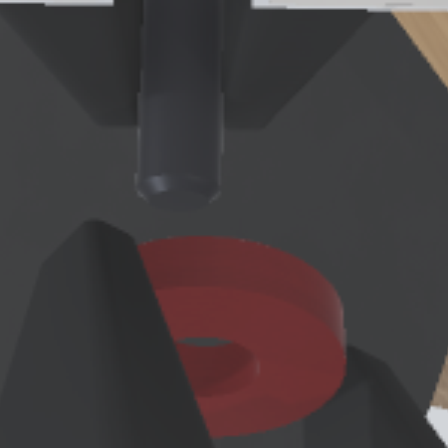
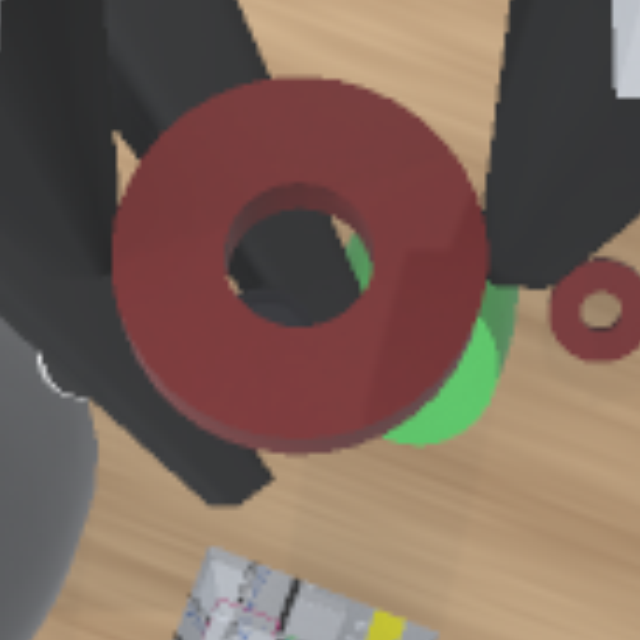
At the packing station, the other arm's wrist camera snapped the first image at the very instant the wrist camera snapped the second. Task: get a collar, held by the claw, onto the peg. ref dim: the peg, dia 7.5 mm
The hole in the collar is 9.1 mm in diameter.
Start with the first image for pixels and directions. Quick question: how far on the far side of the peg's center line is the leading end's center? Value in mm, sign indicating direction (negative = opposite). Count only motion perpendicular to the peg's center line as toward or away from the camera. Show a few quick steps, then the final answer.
Leading end at [204, 316], peg at [178, 201]
Gap along the axis ≈ 11.3 mm
Pushed straight on, it lands at [206, 188]
Its miss has a component of 12.8 px towards the camera
Scale that way ≈ 4.13 px/mm
Offset = 12.8 / 4.13 = 3.1 mm
Answer: -3.1

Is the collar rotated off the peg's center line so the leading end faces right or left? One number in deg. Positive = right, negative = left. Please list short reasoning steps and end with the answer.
Leading end at [204, 316]
10 mm back along its center line: [202, 423]
If it were straight, that would be at [202, 437]
The difference has a component of 1.0 px left
At about 12.7 px/mm, that's 1.0 / 12.7 = 0.1 mm
Its tail end leans asin(0.1 / 10) = 1° that way, so its leading end points right
Answer: 1

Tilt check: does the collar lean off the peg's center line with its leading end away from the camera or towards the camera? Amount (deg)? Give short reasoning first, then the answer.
If it were straight, the collar would be seen about 74° from end-on
It's seen about 56° from end-on
Its tail end leans 74 - 56 = 18° towards the camera, so its leading end points away from the camera
Answer: 18 deg away

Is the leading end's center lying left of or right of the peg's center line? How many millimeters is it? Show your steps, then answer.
Leading end at [204, 316], peg at [178, 201]
Gap along the axis ≈ 11.3 mm
Pushed straight on, it lands at [206, 188]
Its miss has a component of 27.5 px right
Scale that way ≈ 11.59 px/mm
Offset = 27.5 / 11.59 = 2.4 mm
Answer: 2.4 mm right
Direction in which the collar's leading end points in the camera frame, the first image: [0.04, -0.78, 0.62]
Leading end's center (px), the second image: [299, 278]
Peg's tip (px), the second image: [267, 343]
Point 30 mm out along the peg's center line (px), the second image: [364, 336]
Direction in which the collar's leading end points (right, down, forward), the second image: [0.03, 0.19, 0.98]
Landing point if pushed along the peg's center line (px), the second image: [268, 285]
